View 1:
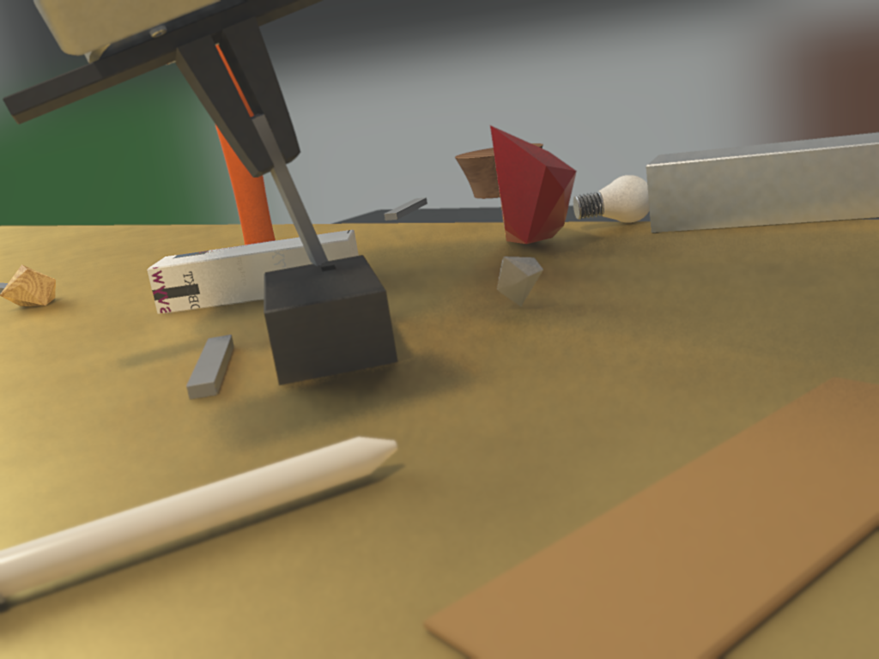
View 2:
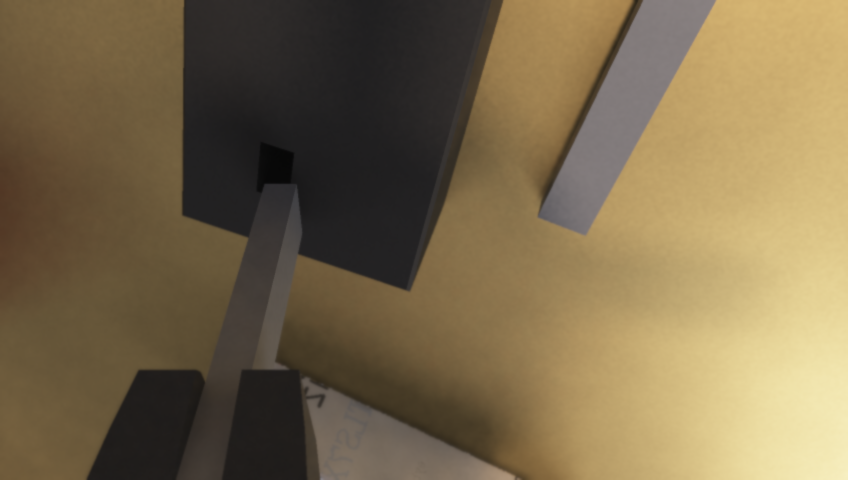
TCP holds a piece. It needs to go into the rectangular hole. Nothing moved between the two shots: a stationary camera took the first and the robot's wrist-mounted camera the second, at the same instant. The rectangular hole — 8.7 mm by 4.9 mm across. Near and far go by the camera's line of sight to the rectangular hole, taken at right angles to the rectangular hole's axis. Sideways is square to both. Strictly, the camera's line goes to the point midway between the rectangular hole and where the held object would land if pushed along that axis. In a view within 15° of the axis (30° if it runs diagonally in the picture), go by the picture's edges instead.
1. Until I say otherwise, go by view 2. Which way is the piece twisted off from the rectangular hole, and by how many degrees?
Counterclockwise, 13°
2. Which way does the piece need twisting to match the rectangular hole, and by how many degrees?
Clockwise, 13°
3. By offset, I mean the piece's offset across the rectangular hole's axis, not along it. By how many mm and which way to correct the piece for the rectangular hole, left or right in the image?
3.8 mm left
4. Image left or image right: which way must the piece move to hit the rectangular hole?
Image left
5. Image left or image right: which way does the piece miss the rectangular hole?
Image right
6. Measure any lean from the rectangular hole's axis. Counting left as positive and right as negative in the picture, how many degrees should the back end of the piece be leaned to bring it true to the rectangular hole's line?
10°
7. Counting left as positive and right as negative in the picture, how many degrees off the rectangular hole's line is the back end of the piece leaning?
-10°
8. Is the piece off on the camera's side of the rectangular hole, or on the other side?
the other side
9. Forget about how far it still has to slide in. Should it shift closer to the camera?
Yes
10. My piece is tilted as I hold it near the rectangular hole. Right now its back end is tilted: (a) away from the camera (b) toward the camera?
b
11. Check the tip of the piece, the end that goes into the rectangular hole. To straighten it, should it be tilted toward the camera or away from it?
Toward the camera
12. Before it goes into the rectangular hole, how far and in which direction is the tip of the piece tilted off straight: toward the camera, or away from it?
10° away from the camera
